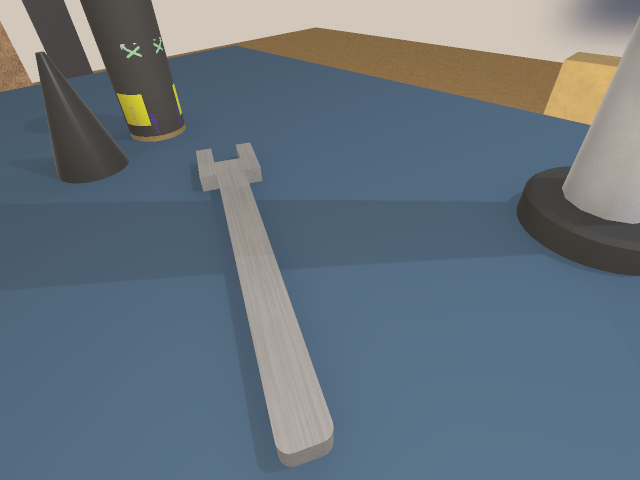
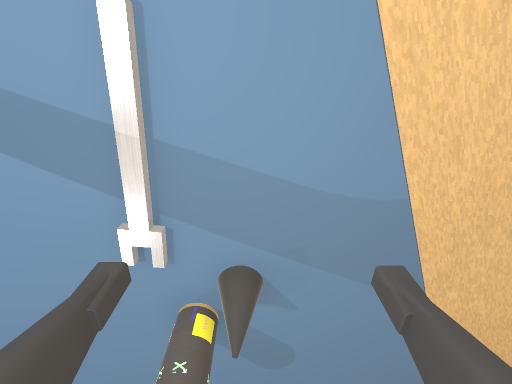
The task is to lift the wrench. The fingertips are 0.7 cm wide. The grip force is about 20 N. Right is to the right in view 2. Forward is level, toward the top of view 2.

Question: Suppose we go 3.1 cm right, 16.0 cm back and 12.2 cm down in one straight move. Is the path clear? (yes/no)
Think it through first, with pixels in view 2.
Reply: Path of the gripper's tip: (251, 273) to (282, 307)
Height above the table: 16.1 cm to 3.9 cm
After 18.7 cm, a finger hits the cone at (235, 309).
Answer: no
